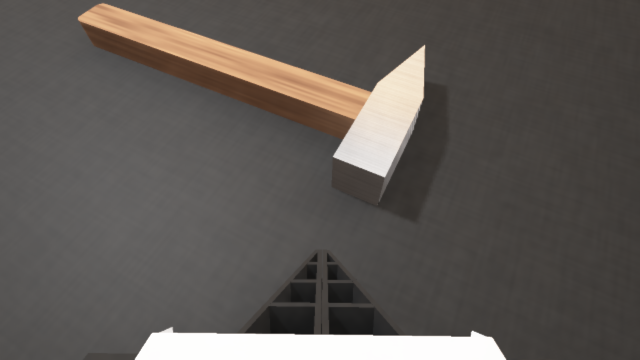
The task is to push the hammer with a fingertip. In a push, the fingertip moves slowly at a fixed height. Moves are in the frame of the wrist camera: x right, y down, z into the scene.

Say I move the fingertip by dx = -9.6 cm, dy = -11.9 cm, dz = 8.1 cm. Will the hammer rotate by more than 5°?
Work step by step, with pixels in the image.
The push goes from (322, 260) to (175, 50).
In the image, it goes mostly up.
The center of mass is at (362, 118). Projected to the push's height, it's at (361, 123).
The push's line passes left of the center of mass.
Pushing up, left of the center of mass, turns it clockwise.
Answer: Yes
